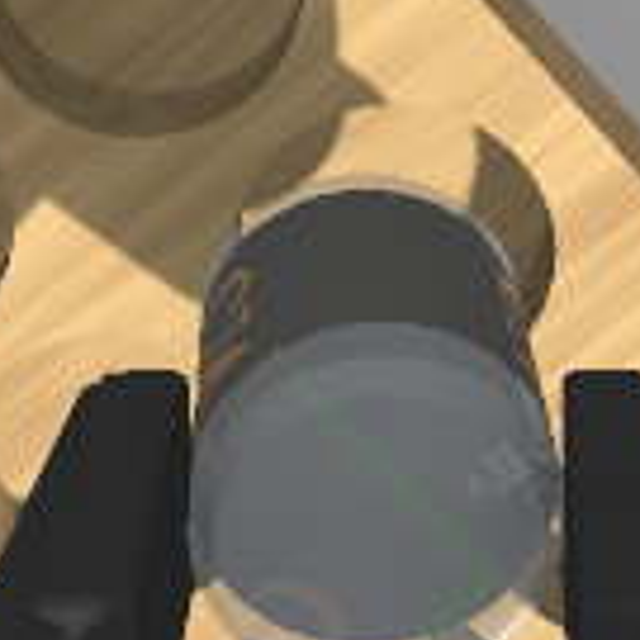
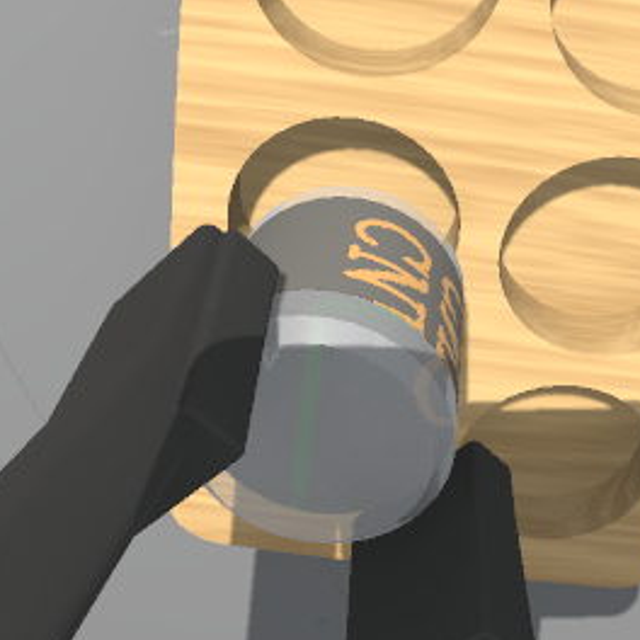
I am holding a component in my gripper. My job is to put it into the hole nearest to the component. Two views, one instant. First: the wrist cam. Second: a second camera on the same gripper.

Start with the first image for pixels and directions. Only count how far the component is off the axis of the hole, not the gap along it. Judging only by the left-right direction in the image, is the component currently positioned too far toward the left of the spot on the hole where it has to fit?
Yes
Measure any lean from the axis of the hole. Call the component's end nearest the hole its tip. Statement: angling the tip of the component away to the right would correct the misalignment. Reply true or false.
true
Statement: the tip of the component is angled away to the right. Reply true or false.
false
